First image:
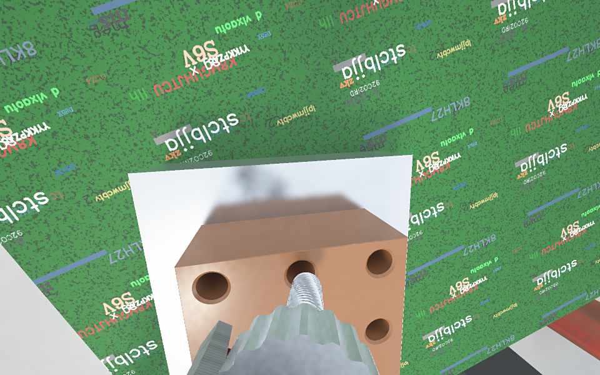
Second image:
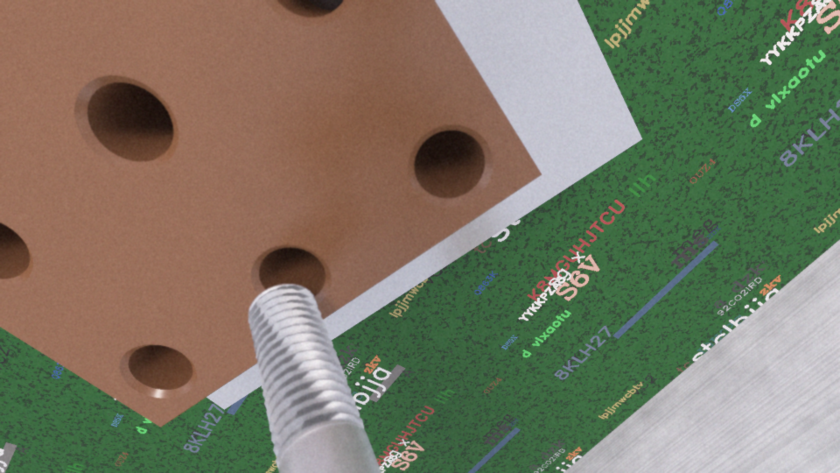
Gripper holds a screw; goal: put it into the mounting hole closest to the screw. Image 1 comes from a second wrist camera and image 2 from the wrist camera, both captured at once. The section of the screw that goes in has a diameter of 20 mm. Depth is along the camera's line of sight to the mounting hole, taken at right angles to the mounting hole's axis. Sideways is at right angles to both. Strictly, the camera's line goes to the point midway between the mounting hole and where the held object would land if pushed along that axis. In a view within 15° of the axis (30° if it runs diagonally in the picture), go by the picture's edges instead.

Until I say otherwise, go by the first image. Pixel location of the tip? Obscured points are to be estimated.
[306, 286]

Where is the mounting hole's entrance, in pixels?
[301, 275]

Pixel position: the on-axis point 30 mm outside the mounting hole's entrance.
[310, 303]

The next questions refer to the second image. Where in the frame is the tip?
[282, 308]

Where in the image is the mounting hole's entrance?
[291, 279]

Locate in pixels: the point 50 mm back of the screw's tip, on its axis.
[325, 457]

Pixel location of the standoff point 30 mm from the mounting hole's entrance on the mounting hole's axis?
[273, 341]

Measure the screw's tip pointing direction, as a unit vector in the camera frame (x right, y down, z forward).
[-0.41, -0.52, 0.75]

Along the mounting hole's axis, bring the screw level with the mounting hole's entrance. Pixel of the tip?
[290, 281]

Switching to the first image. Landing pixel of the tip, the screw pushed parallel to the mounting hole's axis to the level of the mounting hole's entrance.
[302, 274]

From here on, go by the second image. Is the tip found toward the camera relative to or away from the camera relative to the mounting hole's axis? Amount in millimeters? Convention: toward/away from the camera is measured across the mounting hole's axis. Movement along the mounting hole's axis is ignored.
Away, 0.9 mm

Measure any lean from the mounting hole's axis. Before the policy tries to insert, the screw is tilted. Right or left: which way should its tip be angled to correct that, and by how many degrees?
Right, 20 degrees

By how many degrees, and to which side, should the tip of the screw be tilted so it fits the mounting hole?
20° to the right

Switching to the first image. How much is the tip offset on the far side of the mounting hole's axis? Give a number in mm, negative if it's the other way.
-0.1
